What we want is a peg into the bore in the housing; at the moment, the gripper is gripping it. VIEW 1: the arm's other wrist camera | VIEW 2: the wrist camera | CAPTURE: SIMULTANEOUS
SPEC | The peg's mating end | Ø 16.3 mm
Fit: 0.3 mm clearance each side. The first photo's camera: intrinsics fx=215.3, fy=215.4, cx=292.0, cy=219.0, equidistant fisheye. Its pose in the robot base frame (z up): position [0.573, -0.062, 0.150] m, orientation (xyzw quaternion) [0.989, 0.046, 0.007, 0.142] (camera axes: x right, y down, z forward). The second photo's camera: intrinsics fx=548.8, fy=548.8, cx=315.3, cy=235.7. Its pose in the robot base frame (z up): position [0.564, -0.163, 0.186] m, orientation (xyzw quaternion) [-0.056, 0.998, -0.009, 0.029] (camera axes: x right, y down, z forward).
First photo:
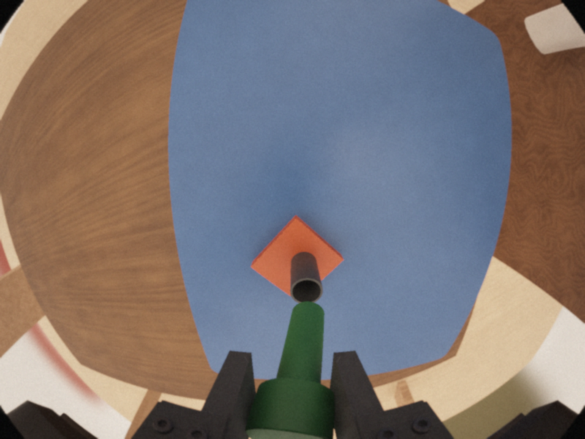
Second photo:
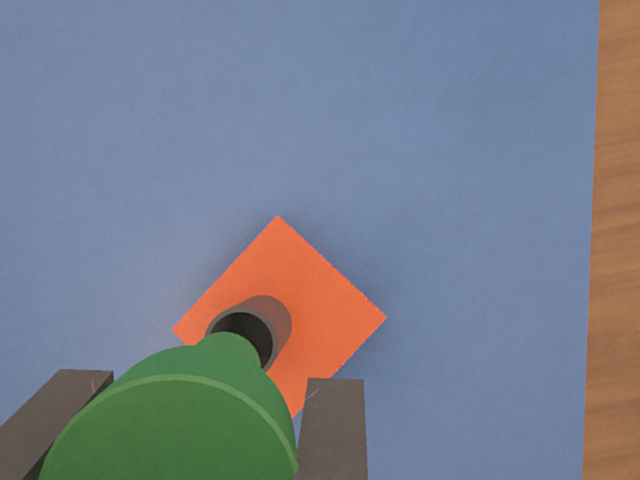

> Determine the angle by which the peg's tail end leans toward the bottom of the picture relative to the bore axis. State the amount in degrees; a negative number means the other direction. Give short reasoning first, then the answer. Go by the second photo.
Tip at (223, 368)
50 mm back along its center line: (192, 450)
If it were straight, that would be at (136, 453)
The difference has a component of 1.8 px toward the top of the picture
At about 7.83 px/mm, that's 1.8 / 7.83 = 0.2 mm
Its tail end leans asin(0.2 / 50) = 0° that way
Answer: 0
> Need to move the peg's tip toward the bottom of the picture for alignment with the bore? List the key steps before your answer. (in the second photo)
Tip at (223, 368), bore at (240, 344)
Gap along the axis ≈ 20.2 mm
Pushed straight in, it lands at (241, 351)
Its miss has a component of 6.4 px toward the bottom of the picture
Scale that way ≈ 3.92 px/mm
Offset = 6.4 / 3.92 = 1.6 mm
Answer: No
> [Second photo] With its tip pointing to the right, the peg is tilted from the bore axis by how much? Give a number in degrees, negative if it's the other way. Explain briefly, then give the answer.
Tip at (223, 368)
50 mm back along its center line: (192, 450)
If it were straight, that would be at (136, 453)
The difference has a component of 54.8 px to the right
At about 7.63 px/mm, that's 54.8 / 7.63 = 7.2 mm
Its tail end leans asin(7.2 / 50) = 8° that way, so its tip points to the left
Answer: -8
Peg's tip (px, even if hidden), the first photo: (308, 311)
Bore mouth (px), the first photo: (306, 291)
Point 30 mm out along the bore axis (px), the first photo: (310, 327)
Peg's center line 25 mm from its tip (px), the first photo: (303, 349)
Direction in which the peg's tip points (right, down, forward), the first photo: [0.14, -0.29, 0.95]
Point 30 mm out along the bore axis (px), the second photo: (211, 370)
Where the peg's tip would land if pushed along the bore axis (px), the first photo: (306, 289)
